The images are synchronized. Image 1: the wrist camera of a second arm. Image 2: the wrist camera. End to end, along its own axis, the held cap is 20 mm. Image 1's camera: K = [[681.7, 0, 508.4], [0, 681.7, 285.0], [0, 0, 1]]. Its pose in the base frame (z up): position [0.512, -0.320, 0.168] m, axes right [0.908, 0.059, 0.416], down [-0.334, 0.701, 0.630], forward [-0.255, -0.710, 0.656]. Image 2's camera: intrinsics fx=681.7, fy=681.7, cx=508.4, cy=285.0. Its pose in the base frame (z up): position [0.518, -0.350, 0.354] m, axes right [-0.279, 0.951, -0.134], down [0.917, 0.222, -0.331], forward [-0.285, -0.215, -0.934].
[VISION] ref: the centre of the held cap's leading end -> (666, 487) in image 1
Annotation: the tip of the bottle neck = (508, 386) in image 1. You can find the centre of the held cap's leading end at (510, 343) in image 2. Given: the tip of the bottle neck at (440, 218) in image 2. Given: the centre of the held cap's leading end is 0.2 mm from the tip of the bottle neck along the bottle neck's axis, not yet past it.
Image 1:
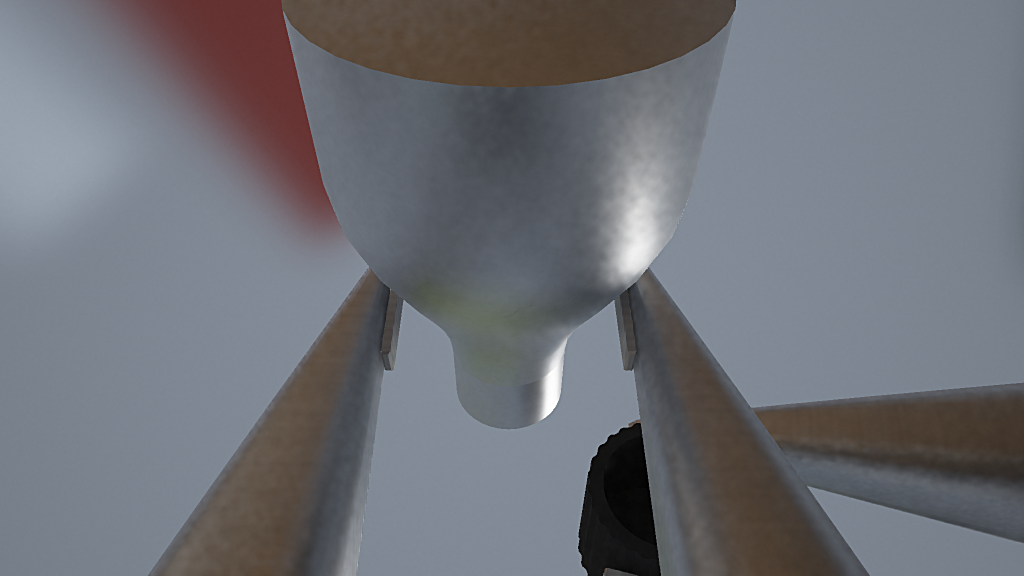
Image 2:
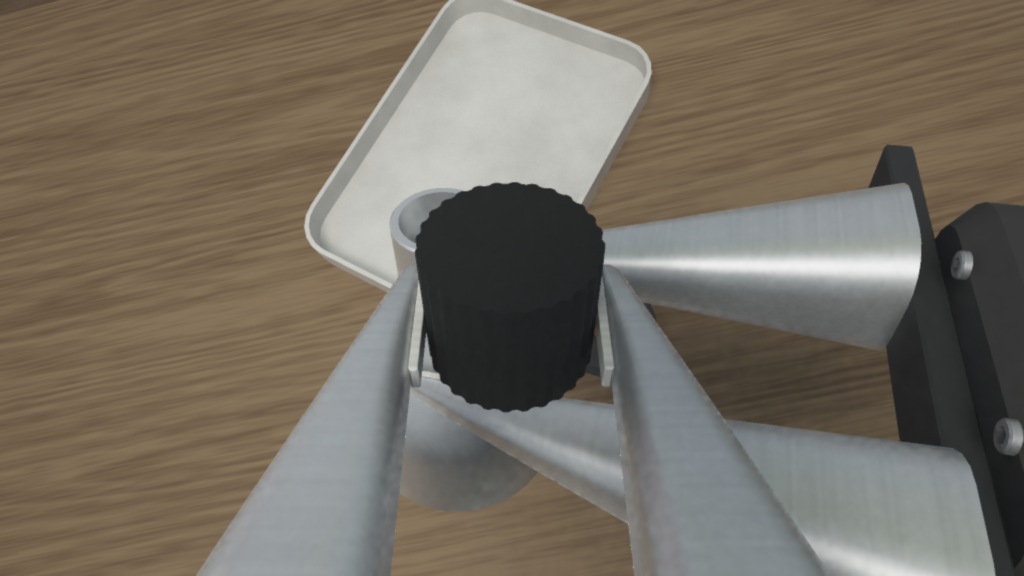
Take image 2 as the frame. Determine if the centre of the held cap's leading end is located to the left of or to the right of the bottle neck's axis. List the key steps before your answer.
Leading end at (510, 343), bottle neck at (440, 218)
Gap along the axis ≈ 0.2 mm
Pushed straight on, it lands at (510, 343)
Its miss has a component of 61.7 px right
Scale that way ≈ 6.43 px/mm
Offset = 61.7 / 6.43 = 9.6 mm
Answer: right
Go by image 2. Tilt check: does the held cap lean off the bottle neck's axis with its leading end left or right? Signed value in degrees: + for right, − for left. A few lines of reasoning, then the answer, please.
Leading end at (510, 343)
10 mm back along its center line: (510, 295)
If it were straight, that would be at (510, 295)
The difference has a component of 0.0 px left
At about 7.61 px/mm, that's 0.0 / 7.61 = 0.0 mm
Its back end leans asin(0.0 / 10) = 0° that way
Answer: 0
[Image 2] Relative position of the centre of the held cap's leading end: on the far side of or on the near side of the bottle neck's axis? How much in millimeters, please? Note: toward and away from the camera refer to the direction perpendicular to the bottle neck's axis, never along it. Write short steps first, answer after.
Image 2: leading end at (510, 343), bottle neck at (440, 218)
Image 1: leading end at (666, 487), bottle neck at (508, 386)
Let g be the gap along the axis, d the offset away from image 2's camera, and s the offset to the right in image 2
s ≈ 9.6 mm
In image 2 it looks -18.5 mm out along the axis: 0.75 g + 0.66 d - 0.04 s = -18.5
In image 1 it looks 23.0 mm across the axis (right is positive): -0.94 d - 0.33 s = 23.0
Solving: g = 0.3 mm, d = -27.8 mm
Answer: 27.8 mm to the near side
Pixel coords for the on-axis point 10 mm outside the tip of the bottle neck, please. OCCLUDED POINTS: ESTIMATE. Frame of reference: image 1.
(508, 420)
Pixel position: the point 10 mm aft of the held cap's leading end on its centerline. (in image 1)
(655, 519)
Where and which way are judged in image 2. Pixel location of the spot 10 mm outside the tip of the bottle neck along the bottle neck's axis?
(435, 170)
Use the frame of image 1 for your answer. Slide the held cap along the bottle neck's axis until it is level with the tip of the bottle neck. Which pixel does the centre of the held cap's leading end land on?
(666, 487)
